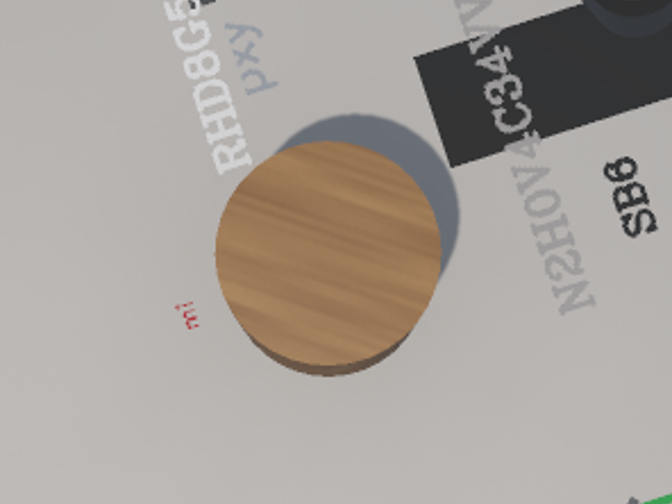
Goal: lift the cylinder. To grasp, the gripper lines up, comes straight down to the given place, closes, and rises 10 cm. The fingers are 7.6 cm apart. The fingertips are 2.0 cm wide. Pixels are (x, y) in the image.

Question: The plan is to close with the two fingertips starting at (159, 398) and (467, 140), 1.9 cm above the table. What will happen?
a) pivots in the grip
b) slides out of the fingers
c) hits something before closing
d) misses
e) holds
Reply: e
